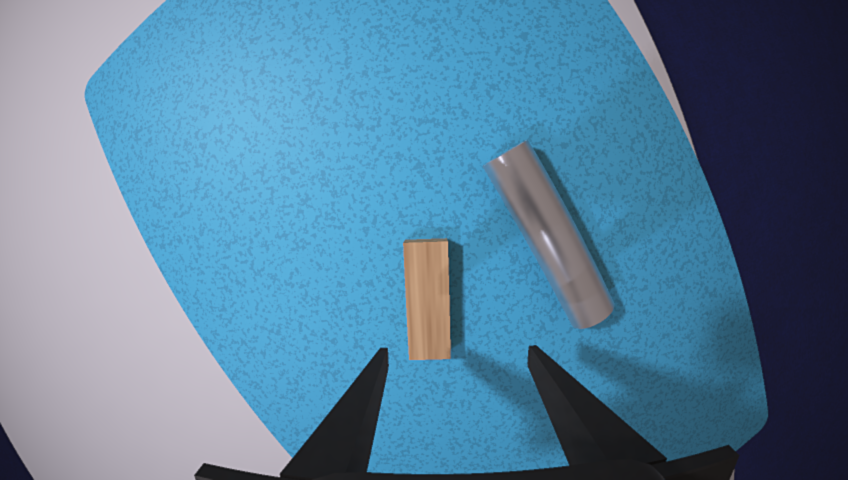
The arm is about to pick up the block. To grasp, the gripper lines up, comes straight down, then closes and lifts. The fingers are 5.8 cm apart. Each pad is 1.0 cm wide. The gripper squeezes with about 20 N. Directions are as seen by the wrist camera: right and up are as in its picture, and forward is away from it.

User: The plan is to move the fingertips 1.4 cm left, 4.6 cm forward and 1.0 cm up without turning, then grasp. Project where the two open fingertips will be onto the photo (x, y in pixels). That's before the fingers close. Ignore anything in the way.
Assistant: [370, 312] and [481, 312]

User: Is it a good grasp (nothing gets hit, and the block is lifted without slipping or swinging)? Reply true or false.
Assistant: true

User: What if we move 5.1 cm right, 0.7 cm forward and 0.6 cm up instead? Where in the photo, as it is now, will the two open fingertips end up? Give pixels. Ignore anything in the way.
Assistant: [508, 336] and [627, 329]
